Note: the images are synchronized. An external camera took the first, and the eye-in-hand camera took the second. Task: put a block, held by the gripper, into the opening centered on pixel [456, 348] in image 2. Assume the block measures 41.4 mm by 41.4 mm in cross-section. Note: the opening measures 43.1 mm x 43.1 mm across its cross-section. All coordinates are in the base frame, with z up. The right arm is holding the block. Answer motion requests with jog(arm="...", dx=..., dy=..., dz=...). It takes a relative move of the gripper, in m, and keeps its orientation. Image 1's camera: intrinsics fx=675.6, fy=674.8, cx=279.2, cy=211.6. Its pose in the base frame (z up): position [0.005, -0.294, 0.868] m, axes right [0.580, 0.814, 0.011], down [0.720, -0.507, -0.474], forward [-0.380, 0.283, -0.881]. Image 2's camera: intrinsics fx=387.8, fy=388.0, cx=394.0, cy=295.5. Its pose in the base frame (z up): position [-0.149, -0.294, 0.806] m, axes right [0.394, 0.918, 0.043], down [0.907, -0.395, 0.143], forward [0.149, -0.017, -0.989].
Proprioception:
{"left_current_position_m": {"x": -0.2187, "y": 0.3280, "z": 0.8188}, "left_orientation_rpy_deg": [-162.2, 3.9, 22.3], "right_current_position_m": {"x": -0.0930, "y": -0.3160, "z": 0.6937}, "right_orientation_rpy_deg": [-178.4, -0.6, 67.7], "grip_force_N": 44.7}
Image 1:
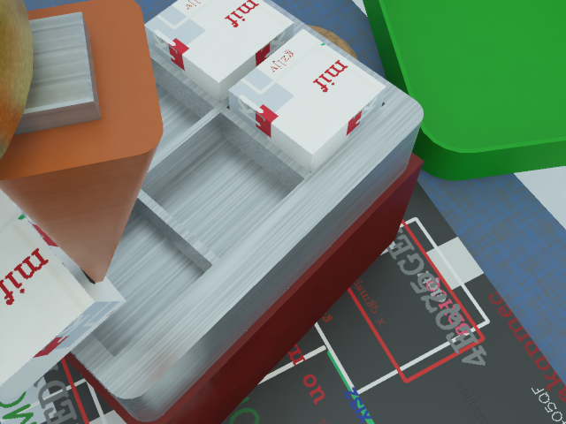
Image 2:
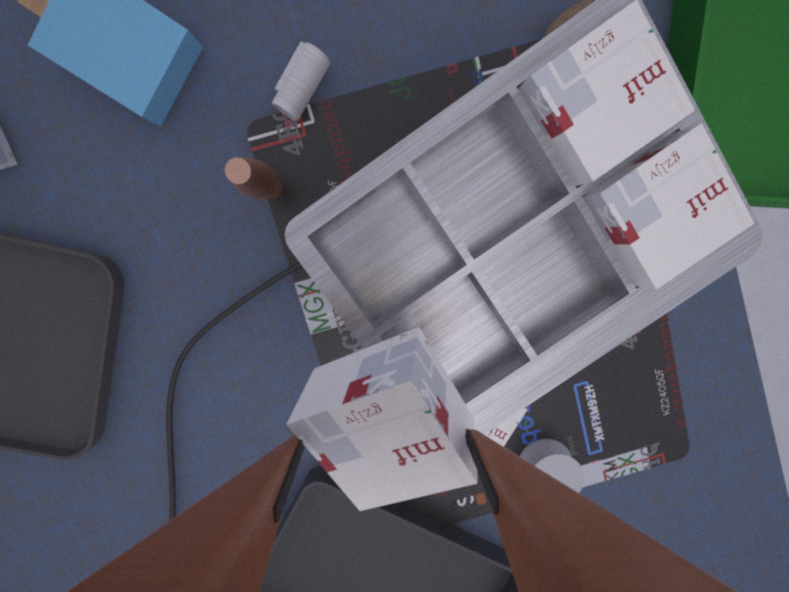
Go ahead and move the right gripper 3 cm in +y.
jog(arm="right", dx=0.0000, dy=0.0300, dz=0.0000)
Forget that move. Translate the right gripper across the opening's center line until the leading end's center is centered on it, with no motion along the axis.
jog(arm="right", dx=-0.0005, dy=0.0273, dz=0.0000)
